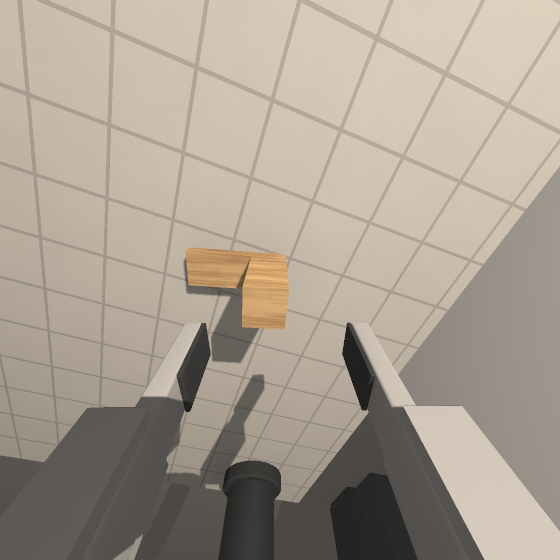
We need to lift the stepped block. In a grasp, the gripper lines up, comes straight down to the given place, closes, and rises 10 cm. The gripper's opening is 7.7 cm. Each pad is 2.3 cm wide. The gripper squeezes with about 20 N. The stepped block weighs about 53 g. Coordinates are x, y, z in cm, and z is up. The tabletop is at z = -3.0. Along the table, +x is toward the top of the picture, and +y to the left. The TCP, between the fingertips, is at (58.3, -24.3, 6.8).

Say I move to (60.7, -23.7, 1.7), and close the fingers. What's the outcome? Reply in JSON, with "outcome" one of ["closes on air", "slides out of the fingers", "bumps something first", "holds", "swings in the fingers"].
{"outcome": "holds"}

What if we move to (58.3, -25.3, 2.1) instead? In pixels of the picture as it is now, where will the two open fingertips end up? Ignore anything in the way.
(238, 297) and (340, 297)

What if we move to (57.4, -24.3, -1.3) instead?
(233, 287) and (319, 287)
